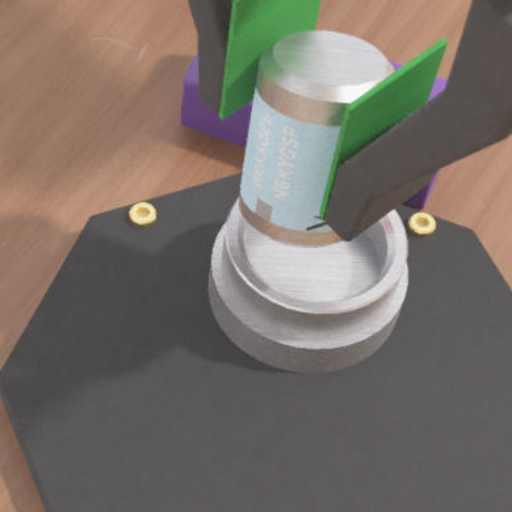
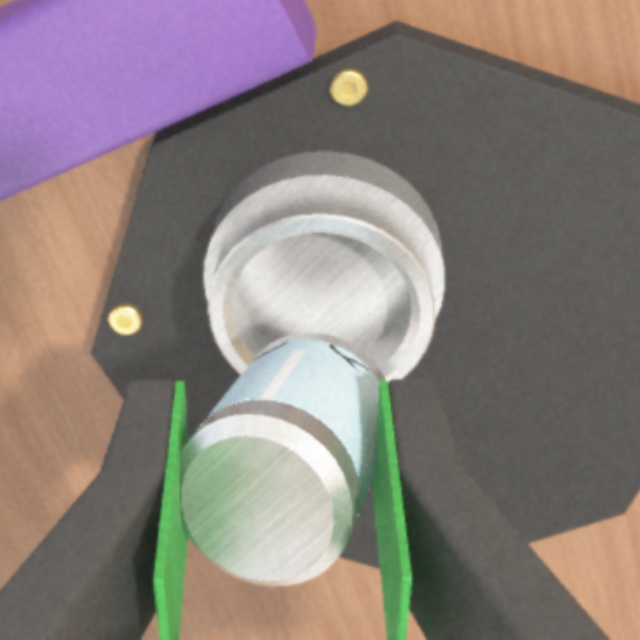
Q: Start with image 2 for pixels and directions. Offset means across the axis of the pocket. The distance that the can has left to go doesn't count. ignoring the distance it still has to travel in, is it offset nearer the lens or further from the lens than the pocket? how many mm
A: further from the lens, 8 mm
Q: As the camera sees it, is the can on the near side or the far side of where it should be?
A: the far side
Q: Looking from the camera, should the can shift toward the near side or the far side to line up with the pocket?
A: Near side
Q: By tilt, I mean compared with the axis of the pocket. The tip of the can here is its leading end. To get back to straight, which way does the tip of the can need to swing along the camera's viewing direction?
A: Toward the camera
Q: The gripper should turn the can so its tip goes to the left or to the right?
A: So the tip goes to the left.
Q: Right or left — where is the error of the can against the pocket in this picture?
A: Right
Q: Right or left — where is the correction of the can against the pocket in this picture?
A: Left
